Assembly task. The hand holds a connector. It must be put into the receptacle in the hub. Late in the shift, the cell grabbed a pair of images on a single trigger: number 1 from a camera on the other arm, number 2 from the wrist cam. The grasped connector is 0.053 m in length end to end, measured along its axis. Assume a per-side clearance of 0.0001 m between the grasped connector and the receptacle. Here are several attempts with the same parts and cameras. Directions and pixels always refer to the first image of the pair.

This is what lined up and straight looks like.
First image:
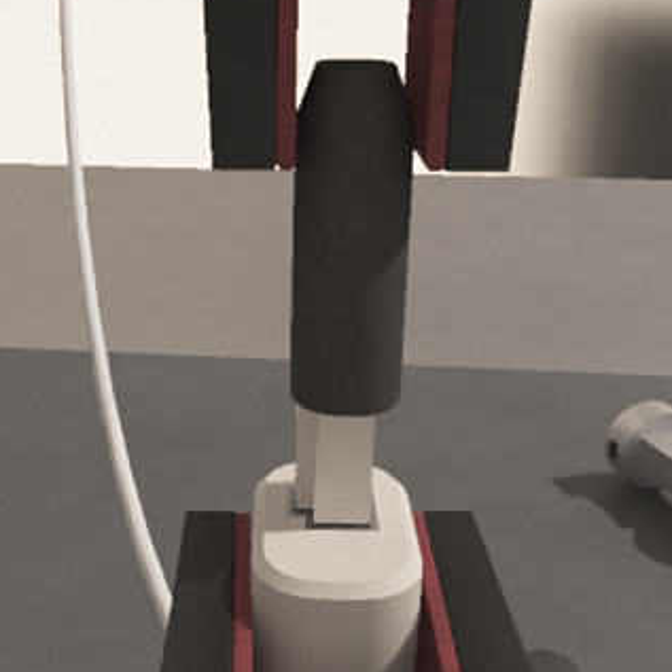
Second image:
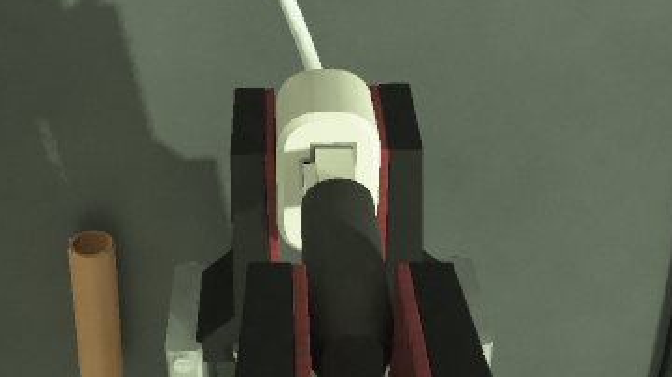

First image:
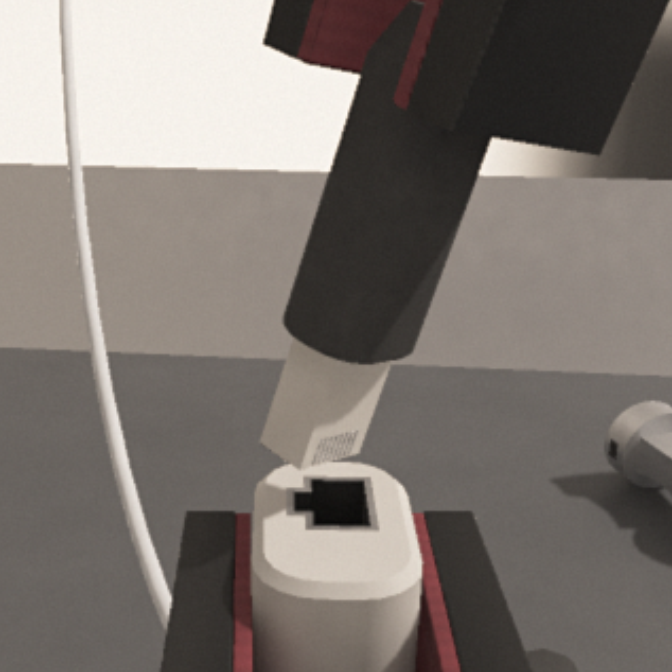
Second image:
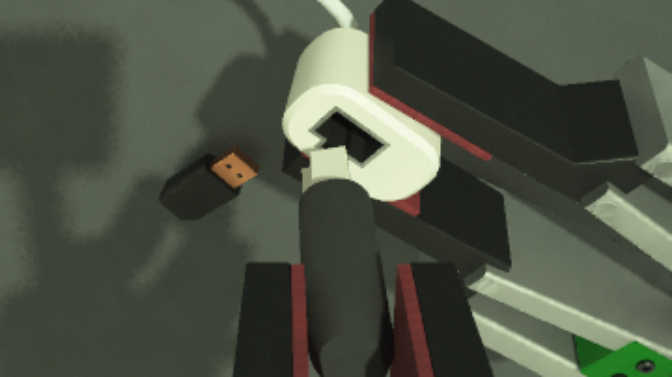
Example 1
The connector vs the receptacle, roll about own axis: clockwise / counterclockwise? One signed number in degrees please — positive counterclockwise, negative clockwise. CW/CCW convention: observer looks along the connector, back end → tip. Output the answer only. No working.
-42
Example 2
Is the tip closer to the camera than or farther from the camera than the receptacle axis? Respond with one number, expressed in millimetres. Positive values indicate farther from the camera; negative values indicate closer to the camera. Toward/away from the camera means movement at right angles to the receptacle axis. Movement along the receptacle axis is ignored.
-0.5
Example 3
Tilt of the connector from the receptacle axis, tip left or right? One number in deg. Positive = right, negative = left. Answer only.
-16
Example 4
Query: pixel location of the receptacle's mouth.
(339, 502)
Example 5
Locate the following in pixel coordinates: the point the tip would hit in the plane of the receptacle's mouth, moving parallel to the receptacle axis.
(308, 502)

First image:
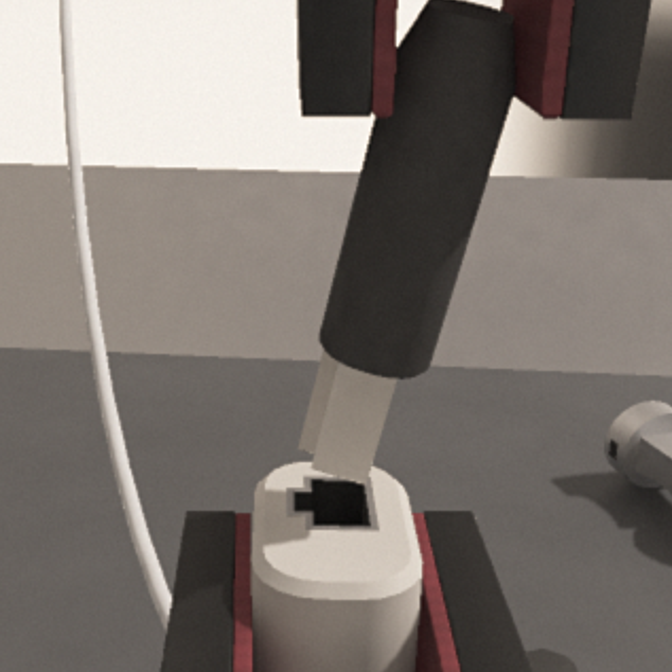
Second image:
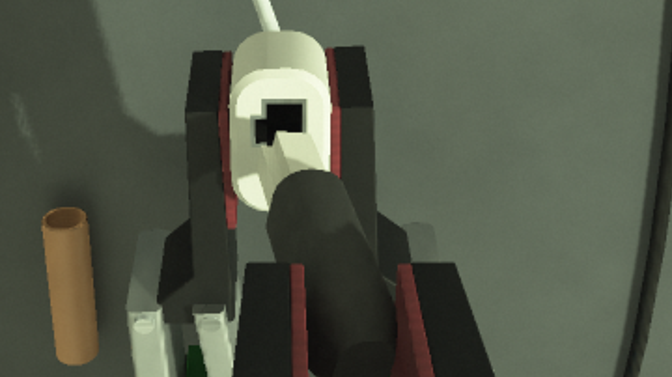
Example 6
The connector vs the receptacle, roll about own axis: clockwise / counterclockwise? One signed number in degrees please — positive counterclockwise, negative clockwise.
-11
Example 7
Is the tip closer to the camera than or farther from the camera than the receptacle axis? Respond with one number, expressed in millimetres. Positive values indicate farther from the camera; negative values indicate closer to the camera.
-1.6
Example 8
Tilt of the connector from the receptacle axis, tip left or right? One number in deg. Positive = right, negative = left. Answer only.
-12
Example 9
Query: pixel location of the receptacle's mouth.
(339, 502)
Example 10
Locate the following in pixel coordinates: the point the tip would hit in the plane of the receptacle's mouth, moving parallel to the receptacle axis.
(343, 509)

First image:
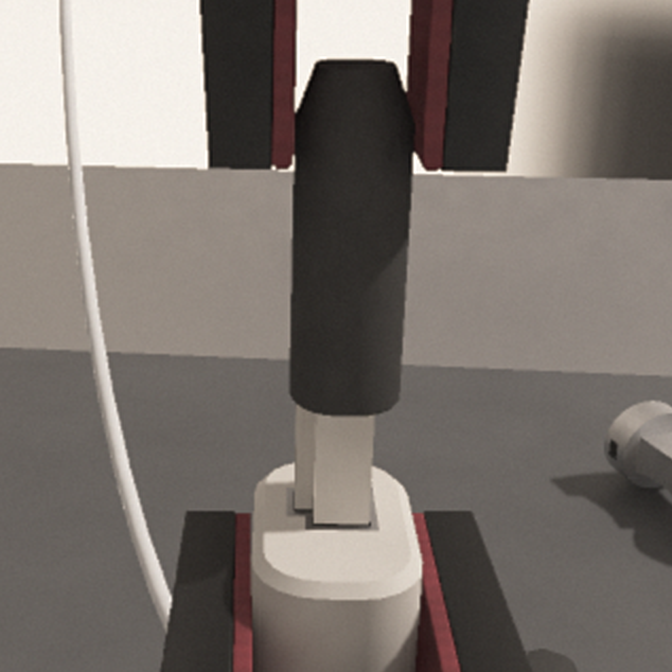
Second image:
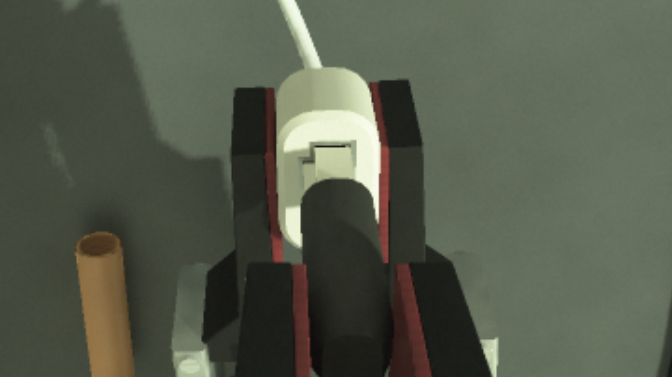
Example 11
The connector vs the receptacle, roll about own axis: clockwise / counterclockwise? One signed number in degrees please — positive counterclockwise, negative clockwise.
0
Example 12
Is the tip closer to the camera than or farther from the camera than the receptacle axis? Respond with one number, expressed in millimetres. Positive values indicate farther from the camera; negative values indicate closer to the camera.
-0.1
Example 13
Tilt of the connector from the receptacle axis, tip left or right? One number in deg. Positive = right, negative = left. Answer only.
0
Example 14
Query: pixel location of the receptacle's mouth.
(339, 502)
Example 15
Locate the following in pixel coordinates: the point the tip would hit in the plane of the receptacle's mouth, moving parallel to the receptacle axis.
(338, 502)
